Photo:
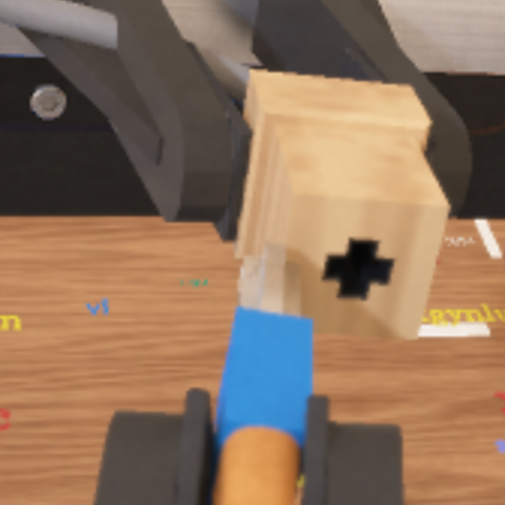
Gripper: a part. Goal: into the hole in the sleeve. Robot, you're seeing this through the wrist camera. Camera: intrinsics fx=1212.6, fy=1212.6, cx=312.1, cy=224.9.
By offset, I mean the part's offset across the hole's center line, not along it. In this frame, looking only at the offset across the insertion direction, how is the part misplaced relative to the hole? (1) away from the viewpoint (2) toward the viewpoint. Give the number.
2

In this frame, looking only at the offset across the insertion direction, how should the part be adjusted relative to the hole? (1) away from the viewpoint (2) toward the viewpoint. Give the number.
1

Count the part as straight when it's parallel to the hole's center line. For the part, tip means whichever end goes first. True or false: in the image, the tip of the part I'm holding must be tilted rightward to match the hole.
False

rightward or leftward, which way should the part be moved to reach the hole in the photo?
rightward

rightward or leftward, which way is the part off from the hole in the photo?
leftward

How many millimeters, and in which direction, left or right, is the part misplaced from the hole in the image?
7.0 mm, left
